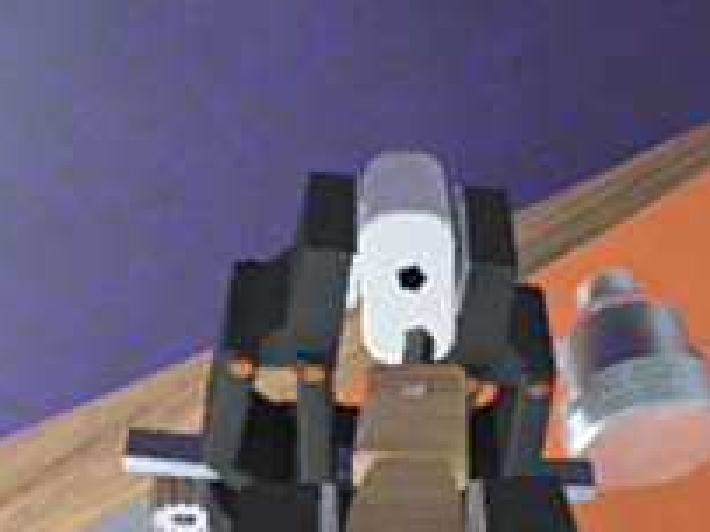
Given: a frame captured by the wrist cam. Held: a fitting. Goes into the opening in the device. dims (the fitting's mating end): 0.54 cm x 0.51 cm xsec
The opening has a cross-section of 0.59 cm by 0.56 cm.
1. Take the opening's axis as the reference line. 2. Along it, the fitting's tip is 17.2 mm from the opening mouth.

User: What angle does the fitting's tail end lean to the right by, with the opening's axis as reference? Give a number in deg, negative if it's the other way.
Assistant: -3.5
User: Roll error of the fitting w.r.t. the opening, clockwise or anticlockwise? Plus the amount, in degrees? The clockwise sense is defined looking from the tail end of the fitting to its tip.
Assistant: Can't tell exactly from this view: somewhere between 7.0 degrees clockwise and 23.0 degrees anticlockwise. A closer look or another angle would help.
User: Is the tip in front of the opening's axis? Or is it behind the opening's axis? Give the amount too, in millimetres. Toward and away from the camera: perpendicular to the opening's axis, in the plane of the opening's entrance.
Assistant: 4.1 mm behind
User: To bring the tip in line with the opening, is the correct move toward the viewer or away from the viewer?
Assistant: Toward
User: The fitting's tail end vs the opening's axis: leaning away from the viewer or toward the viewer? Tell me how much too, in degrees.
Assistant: 0.1 degrees away
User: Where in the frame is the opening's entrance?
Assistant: (411, 278)
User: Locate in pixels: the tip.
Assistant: (418, 338)
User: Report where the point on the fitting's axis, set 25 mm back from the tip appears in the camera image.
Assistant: (413, 409)
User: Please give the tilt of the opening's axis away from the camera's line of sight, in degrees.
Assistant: 22.3
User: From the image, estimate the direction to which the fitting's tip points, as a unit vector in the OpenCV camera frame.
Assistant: [-0.01, -0.25, 0.97]
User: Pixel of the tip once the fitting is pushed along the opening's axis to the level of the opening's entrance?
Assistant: (415, 299)
